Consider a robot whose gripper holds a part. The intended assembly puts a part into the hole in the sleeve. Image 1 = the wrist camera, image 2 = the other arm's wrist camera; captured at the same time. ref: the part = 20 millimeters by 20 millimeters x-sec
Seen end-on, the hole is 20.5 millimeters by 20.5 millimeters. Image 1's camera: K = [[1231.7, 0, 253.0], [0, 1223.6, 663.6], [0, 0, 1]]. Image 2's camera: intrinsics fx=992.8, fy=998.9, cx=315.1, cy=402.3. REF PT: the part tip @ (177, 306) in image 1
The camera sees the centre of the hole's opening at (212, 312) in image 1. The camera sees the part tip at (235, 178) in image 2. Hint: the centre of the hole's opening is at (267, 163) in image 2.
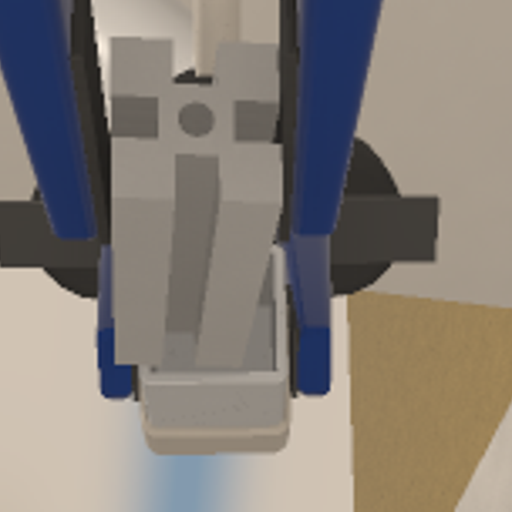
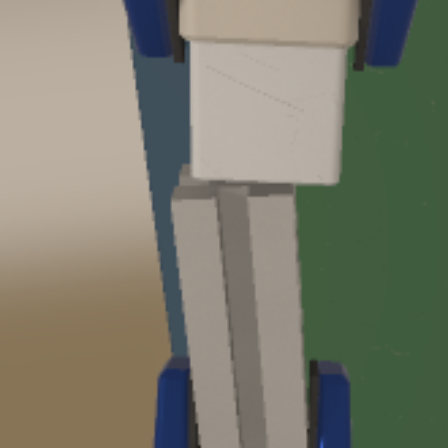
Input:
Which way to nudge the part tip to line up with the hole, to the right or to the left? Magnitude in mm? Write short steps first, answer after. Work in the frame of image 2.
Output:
Tip at (235, 178), hole at (267, 163)
Gap along the axis ≈ 3.0 mm
Pushed straight in, it lands at (235, 161)
Its miss has a component of 32.5 px to the left
Scale that way ≈ 5.88 px/mm
Offset = 32.5 / 5.88 = 5.5 mm
So: Right, 5.5 mm
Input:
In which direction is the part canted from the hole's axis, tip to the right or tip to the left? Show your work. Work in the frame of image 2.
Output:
Tip at (235, 178)
50 mm back along its center line: (256, 427)
If it were straight, that would be at (233, 431)
The difference has a component of 23.1 px to the right
At about 5.1 px/mm, that's 23.1 / 5.1 = 4.5 mm
Its back end leans asin(4.5 / 50) = 5° that way, so its tip points to the left
So: Left
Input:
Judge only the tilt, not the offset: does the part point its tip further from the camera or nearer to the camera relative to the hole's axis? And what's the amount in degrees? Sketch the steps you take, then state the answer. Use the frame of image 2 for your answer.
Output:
Tip at (235, 178)
50 mm back along its center line: (256, 427)
If it were straight, that would be at (233, 431)
The difference has a component of 2.9 px further from the camera
At about 2.59 px/mm, that's 2.9 / 2.59 = 1.1 mm
Its back end leans asin(1.1 / 50) = 1° that way, so its tip points nearer to the camera
So: Nearer, 1°
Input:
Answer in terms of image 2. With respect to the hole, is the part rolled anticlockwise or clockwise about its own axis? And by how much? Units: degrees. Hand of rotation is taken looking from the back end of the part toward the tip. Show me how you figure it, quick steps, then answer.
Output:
Across its tip, its midline runs from (177, 181) to (293, 175)
Matched to the hole, that would run from (177, 181) to (293, 175)
So it's rolled about 0°
So: 0°
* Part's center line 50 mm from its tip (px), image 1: (194, 136)
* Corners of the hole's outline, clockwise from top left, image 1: (148, 254), (274, 253), (277, 371), (149, 373)
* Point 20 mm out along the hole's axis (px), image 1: (209, 254)
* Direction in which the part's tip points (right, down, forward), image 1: [-0.10, 0.12, 0.99]
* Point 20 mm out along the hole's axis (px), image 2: (265, 273)
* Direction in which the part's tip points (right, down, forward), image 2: [-0.04, -0.86, -0.50]
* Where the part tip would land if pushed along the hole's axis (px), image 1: (178, 314)
